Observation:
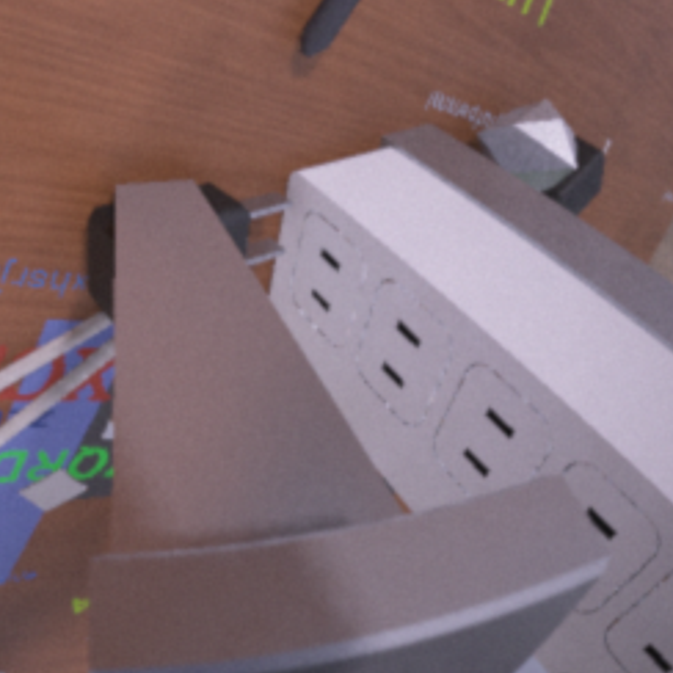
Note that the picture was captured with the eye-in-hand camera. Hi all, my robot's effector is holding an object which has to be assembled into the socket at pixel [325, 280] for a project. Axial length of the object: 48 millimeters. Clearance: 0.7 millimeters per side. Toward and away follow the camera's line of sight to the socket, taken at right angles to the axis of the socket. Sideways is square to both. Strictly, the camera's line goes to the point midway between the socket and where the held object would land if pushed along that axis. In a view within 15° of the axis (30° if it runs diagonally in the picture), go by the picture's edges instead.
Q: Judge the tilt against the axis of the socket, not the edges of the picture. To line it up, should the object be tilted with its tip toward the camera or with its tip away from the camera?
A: Tilt it 6° with its tip toward the camera.
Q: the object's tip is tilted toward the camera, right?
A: no
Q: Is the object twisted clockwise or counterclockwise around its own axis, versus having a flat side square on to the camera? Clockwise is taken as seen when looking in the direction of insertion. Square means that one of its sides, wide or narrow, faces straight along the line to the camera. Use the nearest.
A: clockwise
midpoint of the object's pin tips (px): (281, 222)
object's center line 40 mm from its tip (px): (136, 262)
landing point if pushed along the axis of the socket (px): (301, 216)
